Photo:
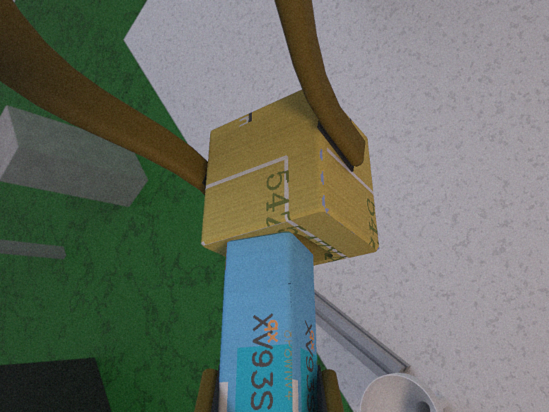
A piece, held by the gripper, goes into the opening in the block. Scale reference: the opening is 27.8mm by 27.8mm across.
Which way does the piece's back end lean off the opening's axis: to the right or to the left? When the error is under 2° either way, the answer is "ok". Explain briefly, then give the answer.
Tip at (271, 247)
30 mm back along its center line: (270, 338)
If it were straight, that would be at (270, 338)
The difference has a component of 0.0 px to the left
At about 3.25 px/mm, that's 0.0 / 3.25 = 0.0 mm
Its back end leans asin(0.0 / 30) = 0° that way
Answer: ok
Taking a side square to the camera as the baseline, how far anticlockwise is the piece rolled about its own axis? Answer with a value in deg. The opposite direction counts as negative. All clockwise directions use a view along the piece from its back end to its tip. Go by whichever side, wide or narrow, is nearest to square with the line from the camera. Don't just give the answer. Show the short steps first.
Across its tip, its midline runs from (242, 252) to (301, 242)
Square to the camera, that would run from (239, 247) to (303, 247)
So it's rolled about 24° anticlockwise
Answer: 24
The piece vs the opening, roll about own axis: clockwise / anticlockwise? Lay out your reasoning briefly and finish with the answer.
Across its tip, its midline runs from (242, 252) to (301, 242)
Matched to the opening, that would run from (245, 254) to (298, 240)
So it's rolled about 12° clockwise
Answer: clockwise
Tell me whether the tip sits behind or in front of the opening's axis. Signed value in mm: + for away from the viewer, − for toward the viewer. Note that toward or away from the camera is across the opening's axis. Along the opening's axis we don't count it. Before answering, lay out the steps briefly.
Tip at (271, 247), opening at (283, 253)
Gap along the axis ≈ 0.1 mm
Pushed straight in, it lands at (271, 247)
Its miss has a component of 6.3 px toward the viewer
Scale that way ≈ 1.07 px/mm
Offset = 6.3 / 1.07 = 5.9 mm
Answer: -5.9
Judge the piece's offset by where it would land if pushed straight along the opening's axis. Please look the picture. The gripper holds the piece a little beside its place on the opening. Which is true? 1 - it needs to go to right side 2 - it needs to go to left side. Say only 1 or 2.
1
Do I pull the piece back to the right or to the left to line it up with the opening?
right
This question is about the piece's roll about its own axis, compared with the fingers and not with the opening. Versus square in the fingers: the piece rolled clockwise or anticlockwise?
anticlockwise
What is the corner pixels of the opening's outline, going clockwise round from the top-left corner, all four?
(227, 249), (295, 231), (337, 257), (273, 271)
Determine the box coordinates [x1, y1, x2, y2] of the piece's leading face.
[227, 230, 311, 262]
